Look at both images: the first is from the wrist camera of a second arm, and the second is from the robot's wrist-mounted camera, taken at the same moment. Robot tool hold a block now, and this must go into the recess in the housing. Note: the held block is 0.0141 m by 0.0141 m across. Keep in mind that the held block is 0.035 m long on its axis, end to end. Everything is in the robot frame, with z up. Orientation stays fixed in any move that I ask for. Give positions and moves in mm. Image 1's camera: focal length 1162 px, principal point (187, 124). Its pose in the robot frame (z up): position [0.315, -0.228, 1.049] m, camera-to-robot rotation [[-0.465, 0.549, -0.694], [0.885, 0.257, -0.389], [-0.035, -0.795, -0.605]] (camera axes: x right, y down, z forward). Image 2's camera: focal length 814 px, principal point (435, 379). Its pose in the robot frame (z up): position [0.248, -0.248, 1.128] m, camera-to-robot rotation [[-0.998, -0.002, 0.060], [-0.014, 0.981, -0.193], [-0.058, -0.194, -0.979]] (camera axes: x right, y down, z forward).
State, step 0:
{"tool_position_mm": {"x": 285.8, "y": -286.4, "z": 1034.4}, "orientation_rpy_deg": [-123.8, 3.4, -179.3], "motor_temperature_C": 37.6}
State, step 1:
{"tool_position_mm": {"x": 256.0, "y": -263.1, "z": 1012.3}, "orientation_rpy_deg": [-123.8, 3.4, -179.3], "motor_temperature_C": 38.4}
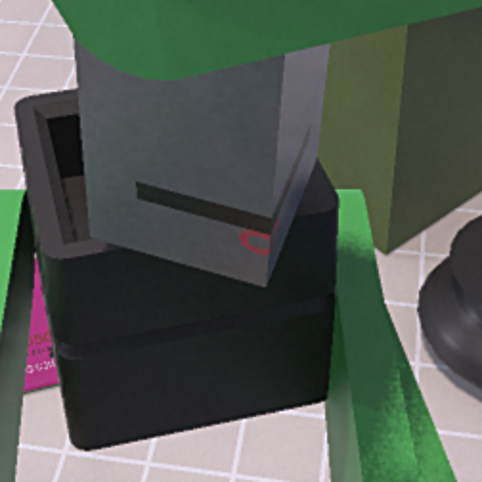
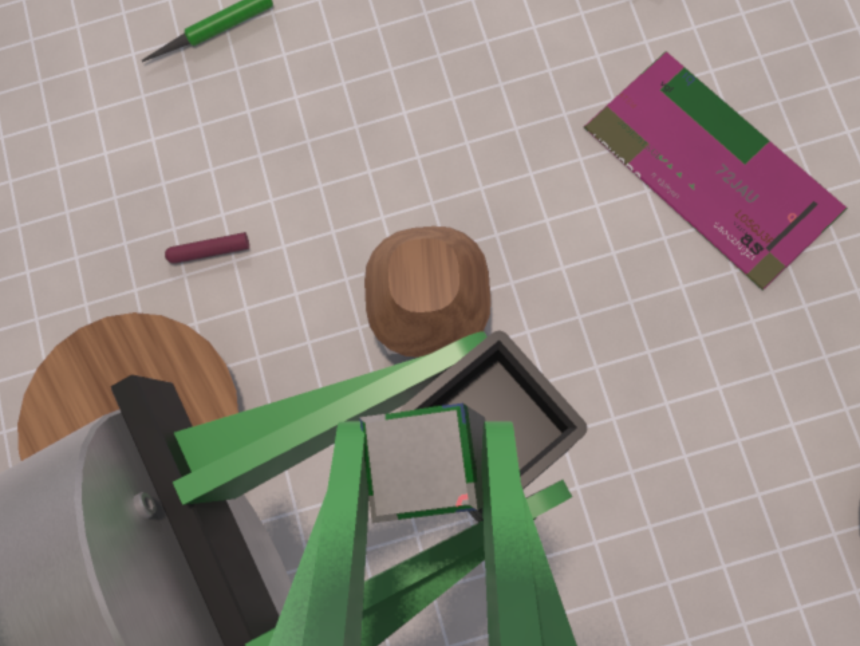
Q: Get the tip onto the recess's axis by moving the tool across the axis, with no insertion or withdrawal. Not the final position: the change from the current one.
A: {"x": -7.4, "y": -8.0, "z": -0.6}
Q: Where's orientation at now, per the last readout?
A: [-123.8, 3.4, -179.3]
